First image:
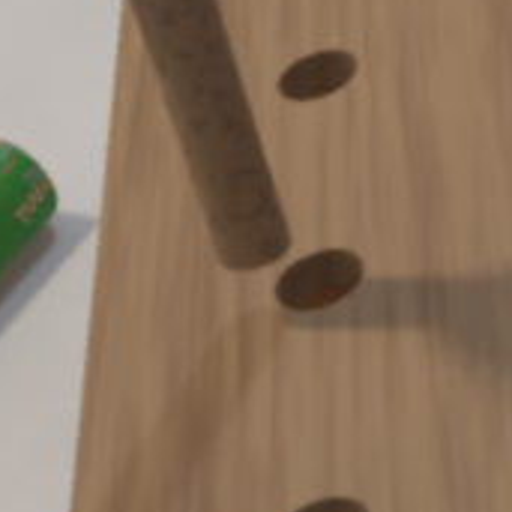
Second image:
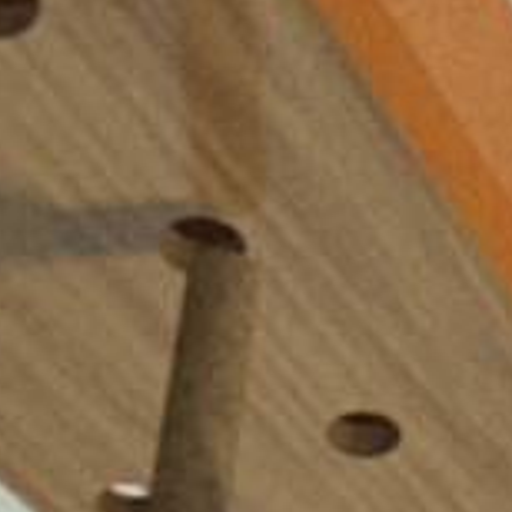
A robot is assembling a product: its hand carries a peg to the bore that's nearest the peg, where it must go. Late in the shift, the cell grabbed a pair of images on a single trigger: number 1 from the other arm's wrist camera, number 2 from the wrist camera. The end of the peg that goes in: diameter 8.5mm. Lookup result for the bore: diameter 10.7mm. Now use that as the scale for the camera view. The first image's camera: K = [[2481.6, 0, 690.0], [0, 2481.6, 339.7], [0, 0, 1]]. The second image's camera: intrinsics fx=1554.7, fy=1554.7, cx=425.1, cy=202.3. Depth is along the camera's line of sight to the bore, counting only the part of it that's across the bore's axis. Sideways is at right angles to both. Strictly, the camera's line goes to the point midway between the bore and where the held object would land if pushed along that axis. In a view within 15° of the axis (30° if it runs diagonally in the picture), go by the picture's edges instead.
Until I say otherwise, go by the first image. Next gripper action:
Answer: Swing the peg's rear end 5° to the left and 3° nearer to the camera, pivoting on its tip. Shift the peg 5.2 mm to the right. Then push it straight in.

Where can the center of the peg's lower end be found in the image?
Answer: x=254, y=248

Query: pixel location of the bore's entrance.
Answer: x=319, y=279

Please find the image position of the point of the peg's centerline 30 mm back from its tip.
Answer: x=178, y=14

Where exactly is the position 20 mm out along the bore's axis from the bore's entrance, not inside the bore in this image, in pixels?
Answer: x=259, y=141

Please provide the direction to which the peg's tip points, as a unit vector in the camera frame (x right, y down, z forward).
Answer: [0.16, 0.79, 0.59]

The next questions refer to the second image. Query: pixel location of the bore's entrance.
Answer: x=202, y=247

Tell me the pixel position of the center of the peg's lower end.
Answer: x=224, y=272

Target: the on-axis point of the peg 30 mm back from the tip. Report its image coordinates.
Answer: x=189, y=502

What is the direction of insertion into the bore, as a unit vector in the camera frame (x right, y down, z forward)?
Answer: [0.00, -0.70, 0.72]

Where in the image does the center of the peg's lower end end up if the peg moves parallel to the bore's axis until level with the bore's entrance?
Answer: x=230, y=225

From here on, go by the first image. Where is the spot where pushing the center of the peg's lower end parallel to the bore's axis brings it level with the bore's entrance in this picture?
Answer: x=277, y=299

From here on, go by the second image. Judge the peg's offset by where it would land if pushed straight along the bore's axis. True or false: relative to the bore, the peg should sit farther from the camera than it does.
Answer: True
